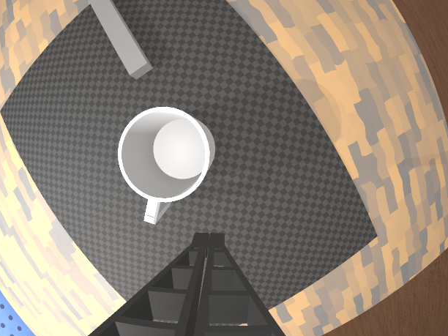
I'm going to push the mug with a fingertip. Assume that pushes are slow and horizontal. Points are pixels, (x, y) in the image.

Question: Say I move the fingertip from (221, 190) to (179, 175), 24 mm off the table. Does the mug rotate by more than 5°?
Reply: Yes.
